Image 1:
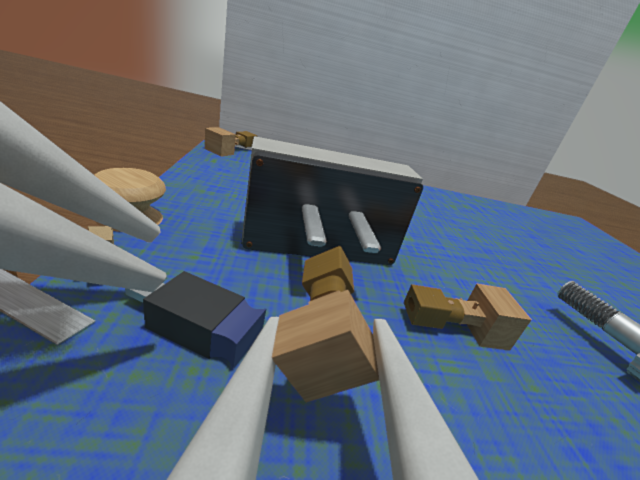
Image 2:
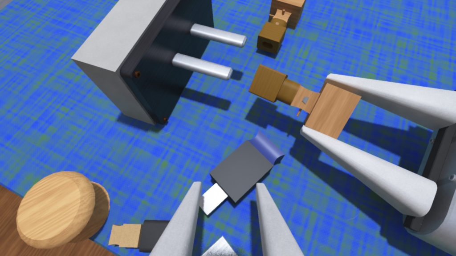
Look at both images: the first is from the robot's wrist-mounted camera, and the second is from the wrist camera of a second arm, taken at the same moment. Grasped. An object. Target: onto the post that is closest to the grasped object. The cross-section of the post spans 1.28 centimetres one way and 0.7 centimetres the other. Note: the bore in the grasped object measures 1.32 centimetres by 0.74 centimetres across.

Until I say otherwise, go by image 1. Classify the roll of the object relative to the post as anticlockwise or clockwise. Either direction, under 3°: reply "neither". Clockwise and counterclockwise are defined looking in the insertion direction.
anticlockwise
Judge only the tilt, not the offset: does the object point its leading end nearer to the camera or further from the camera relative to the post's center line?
further
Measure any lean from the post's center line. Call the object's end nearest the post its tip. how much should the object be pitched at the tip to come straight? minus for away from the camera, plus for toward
+4°
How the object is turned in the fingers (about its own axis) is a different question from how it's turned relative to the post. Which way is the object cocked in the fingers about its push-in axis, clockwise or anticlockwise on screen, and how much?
anticlockwise, 27°
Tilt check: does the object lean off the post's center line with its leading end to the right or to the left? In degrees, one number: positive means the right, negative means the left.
8
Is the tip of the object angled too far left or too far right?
Too far right
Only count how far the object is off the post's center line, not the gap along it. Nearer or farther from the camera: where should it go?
nearer
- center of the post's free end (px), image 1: (317, 242)
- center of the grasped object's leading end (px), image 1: (328, 264)
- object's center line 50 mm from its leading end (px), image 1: (327, 321)
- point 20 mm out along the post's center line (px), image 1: (320, 259)
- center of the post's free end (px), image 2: (231, 74)
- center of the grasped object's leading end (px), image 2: (256, 78)
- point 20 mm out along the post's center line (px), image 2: (253, 81)
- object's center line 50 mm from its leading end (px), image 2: (311, 101)
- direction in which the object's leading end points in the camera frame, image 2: [-0.87, -0.43, 0.22]
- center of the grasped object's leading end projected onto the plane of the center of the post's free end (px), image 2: (233, 71)
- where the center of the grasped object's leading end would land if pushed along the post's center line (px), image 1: (324, 246)
